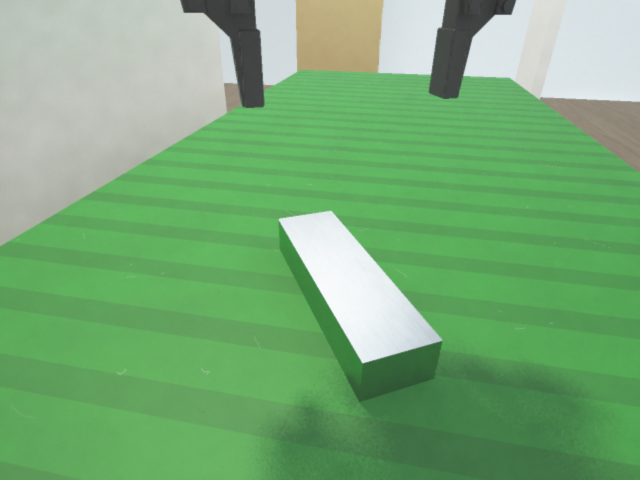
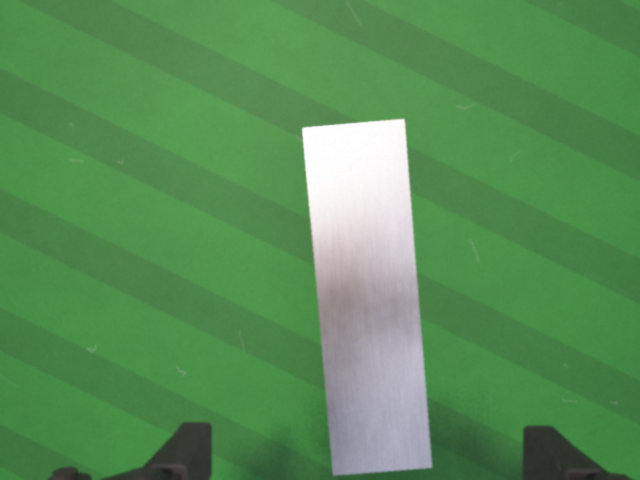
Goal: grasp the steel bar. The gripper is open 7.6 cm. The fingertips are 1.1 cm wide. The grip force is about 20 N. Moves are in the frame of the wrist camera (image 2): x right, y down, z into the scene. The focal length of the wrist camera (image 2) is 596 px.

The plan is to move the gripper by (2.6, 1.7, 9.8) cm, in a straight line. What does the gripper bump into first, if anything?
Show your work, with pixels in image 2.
Path of the gripper's tip: (366, 451) to (411, 407)
Height above the table: 12.8 cm to 3.0 cm
Nothing is in the way.
Answer: Nothing

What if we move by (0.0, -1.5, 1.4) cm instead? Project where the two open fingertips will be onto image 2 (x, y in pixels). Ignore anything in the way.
(221, 375) and (504, 378)

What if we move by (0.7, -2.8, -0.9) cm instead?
(236, 343) and (566, 346)

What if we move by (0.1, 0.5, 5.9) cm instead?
(244, 404) and (465, 406)

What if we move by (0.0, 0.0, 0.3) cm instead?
(214, 445) and (518, 449)
